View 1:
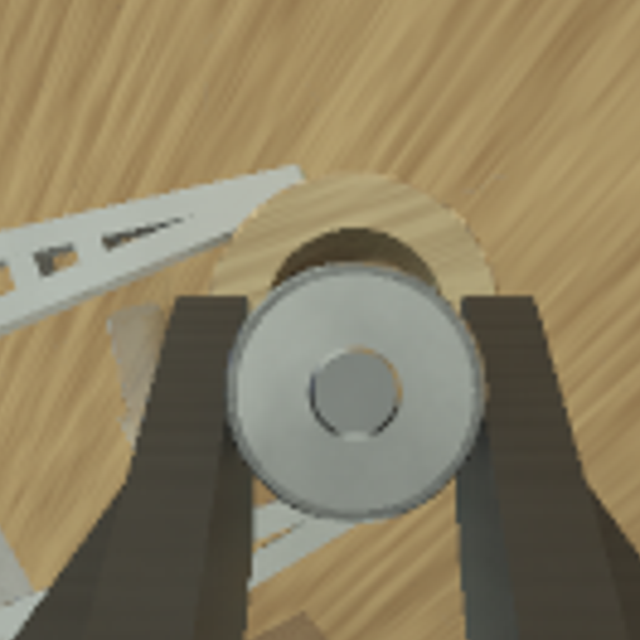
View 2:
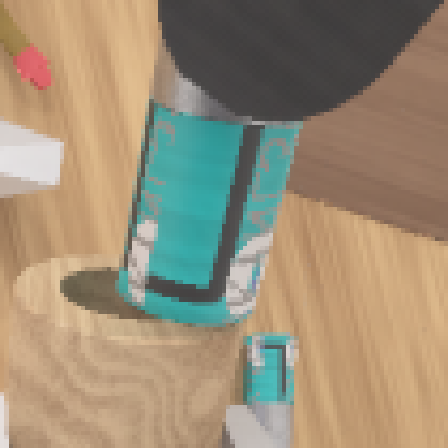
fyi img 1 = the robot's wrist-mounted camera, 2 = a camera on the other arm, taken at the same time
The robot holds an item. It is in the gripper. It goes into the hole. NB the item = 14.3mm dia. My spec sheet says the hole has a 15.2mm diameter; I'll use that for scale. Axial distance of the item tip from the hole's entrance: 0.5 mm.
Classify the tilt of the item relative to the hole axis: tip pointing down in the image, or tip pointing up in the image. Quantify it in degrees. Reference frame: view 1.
Up, 2 degrees
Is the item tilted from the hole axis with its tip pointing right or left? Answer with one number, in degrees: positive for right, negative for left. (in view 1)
2
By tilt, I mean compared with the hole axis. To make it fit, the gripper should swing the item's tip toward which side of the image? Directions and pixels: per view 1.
Left
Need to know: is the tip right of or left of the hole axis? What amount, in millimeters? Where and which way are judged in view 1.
0.0 mm
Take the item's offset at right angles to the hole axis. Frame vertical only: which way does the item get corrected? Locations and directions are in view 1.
Toward the top
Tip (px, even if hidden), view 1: [355, 387]
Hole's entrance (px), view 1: [354, 317]
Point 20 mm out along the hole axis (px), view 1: [366, 298]
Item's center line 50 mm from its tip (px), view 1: [355, 392]
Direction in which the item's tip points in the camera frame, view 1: [0.01, 0.01, 1.00]
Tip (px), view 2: [184, 298]
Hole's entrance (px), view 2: [129, 292]
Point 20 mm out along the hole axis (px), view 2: [157, 96]
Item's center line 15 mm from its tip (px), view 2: [214, 154]
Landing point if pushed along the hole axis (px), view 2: [184, 302]
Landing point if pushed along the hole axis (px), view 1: [354, 388]
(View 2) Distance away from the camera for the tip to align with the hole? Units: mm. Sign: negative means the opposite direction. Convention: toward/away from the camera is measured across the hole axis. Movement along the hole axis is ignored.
0.8
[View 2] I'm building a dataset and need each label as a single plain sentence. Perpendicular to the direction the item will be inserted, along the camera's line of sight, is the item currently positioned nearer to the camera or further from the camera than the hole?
It is positioned nearer to the camera.
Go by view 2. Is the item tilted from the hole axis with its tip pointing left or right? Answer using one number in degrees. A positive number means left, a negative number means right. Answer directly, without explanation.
2
